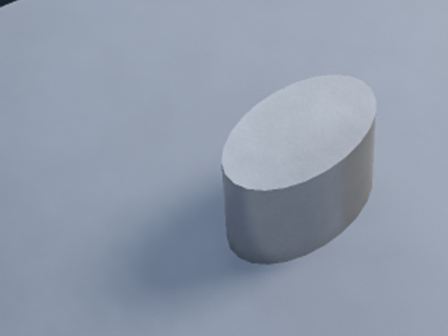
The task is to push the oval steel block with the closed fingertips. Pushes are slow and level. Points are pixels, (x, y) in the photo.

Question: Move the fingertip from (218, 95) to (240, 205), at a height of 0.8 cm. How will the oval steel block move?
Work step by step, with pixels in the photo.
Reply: In the photo, it goes mostly down.
The center of mass is at (301, 168). Projected to the push's height, it's at (301, 188).
The push's line passes left of the center of mass.
Pushing down, left of the center of mass, turns it counterclockwise.
Answer: It slides, and turns counterclockwise by about 20° (seen from above).
